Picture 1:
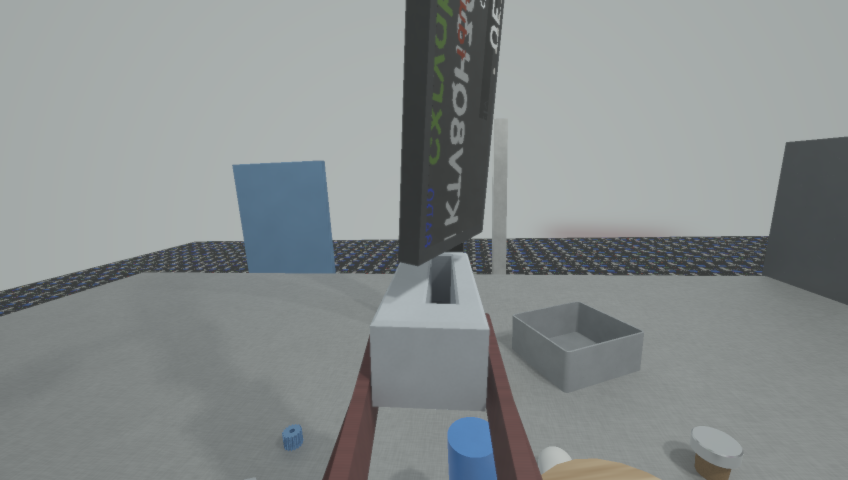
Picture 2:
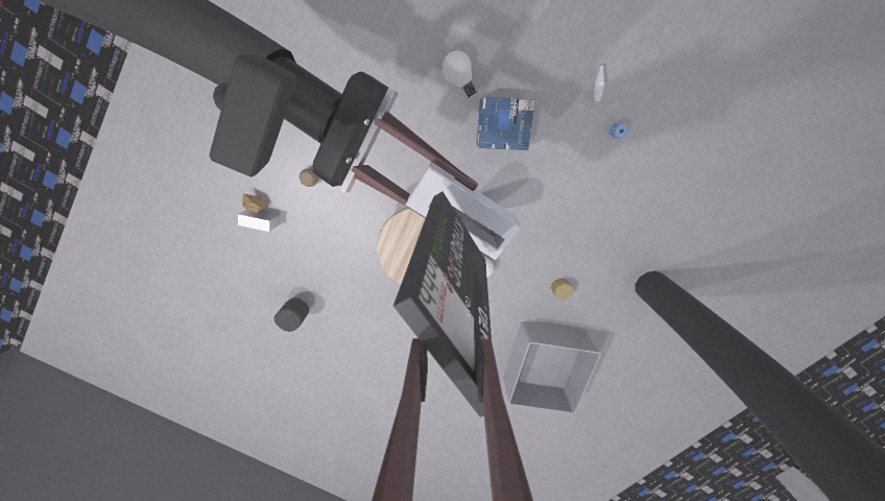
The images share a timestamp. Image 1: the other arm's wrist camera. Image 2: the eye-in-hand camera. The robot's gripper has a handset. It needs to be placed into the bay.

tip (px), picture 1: (448, 244)
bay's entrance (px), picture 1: (441, 272)
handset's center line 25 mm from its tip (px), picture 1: (452, 181)
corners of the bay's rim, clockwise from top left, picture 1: (431, 253), (451, 254), (456, 303), (425, 302)
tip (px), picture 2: (460, 229)
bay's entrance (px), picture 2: (467, 223)
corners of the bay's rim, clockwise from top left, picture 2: (435, 195), (505, 239), (497, 249), (428, 206)
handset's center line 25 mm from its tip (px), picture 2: (459, 242)
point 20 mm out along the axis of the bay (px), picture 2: (469, 232)
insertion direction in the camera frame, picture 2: [0.02, -0.41, 0.91]
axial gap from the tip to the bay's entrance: 13.8 mm
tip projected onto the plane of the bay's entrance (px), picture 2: (460, 222)
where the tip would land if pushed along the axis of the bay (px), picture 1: (447, 276)
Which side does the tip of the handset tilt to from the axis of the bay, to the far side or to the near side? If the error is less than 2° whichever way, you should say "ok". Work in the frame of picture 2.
ok
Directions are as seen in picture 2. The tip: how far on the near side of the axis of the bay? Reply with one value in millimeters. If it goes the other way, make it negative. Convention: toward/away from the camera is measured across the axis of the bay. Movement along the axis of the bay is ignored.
1.4
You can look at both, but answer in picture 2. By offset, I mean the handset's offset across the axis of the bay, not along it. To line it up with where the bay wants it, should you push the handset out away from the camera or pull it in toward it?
Push out
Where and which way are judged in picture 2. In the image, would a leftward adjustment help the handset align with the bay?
No
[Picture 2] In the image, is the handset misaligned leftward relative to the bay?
Yes
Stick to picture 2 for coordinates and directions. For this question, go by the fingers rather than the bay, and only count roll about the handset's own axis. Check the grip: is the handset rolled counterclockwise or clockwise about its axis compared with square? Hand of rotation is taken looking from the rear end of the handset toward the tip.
counterclockwise
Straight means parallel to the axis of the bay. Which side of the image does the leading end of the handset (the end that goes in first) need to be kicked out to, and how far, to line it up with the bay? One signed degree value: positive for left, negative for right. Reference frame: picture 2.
4°
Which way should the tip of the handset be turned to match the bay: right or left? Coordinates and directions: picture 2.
Left
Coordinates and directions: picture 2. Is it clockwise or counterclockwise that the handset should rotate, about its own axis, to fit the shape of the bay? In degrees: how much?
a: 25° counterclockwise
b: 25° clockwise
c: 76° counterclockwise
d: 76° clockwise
a
